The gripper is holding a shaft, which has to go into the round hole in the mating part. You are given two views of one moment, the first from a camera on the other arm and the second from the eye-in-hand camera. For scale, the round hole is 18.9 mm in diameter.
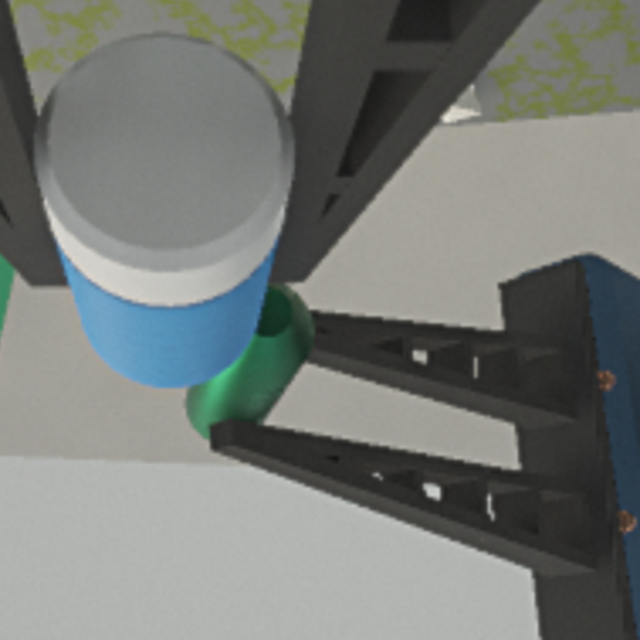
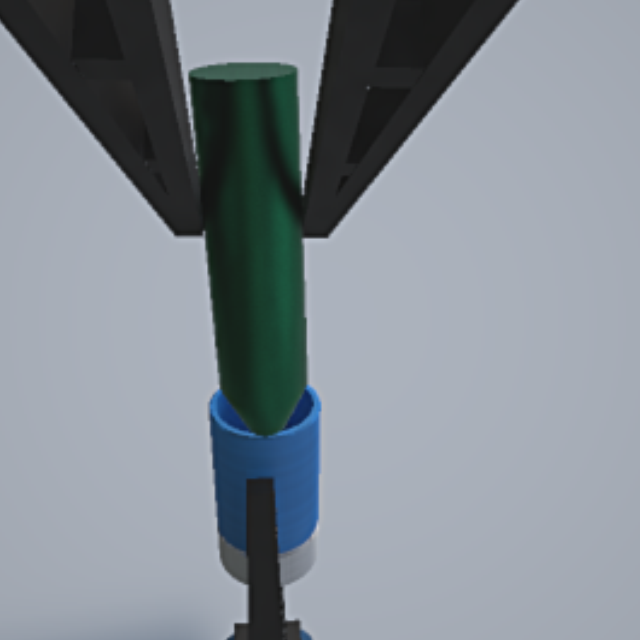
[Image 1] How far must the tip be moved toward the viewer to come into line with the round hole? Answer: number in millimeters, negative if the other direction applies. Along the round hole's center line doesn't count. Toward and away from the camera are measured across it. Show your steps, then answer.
Image 1: tip at (266, 311), round hole at (170, 301)
Image 2: tip at (266, 424), round hole at (264, 402)
Let g be the gap along the axis, d the offset away from image 1's camera, and s the offset to the right in image 1
s ≈ 11.9 mm
In image 1 it looks 1.5 mm out along the axis: 0.32 g - 0.94 d + 0.14 s = 1.5
In image 2 it looks -3.9 mm out along the axis: 0.81 g - 0.09 d - 0.59 s = -3.9
Solving: g = 4.0 mm, d = 1.5 mm
So: +1.5

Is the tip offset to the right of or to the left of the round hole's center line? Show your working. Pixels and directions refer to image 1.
Tip at (266, 311), round hole at (170, 301)
Gap along the axis ≈ 4.0 mm
Pushed straight in, it lands at (269, 301)
Its miss has a component of 98.6 px to the right
Scale that way ≈ 8.29 px/mm
Offset = 98.6 / 8.29 = 11.9 mm
So: right

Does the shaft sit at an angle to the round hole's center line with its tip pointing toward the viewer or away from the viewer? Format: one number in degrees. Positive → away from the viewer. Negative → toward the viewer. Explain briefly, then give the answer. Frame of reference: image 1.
Tip at (266, 311)
50 mm back along its center line: (231, 392)
If it were straight, that would be at (243, 401)
The difference has a component of 7.3 px away from the viewer
At about 5.67 px/mm, that's 7.3 / 5.67 = 1.3 mm
Its back end leans asin(1.3 / 50) = 1° that way, so its tip points toward the viewer
So: -1

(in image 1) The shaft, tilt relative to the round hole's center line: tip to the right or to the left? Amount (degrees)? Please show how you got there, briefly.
Tip at (266, 311)
50 mm back along its center line: (231, 392)
If it were straight, that would be at (243, 401)
The difference has a component of 12.6 px to the left
At about 5.8 px/mm, that's 12.6 / 5.8 = 2.2 mm
Its back end leans asin(2.2 / 50) = 3° that way, so its tip points to the right
So: 3° right
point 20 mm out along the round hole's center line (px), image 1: (171, 347)
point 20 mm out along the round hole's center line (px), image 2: (262, 312)
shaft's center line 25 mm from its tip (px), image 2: (258, 297)
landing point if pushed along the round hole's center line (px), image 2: (267, 442)

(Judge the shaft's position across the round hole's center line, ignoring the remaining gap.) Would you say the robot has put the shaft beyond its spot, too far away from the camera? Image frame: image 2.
No
